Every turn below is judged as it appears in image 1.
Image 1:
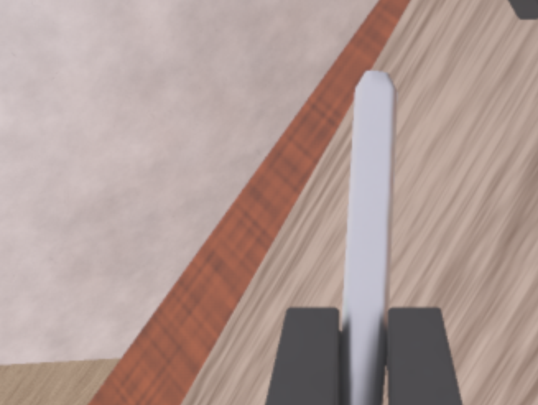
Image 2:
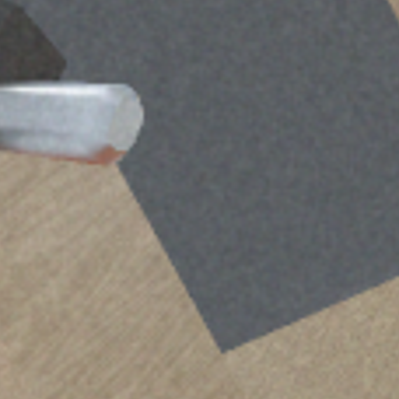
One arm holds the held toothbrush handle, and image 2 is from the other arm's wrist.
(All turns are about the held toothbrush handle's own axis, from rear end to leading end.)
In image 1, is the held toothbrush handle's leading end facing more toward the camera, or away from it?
Away
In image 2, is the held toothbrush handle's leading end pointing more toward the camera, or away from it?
Toward
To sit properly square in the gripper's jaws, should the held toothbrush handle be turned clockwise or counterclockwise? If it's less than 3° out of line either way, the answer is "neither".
Counterclockwise
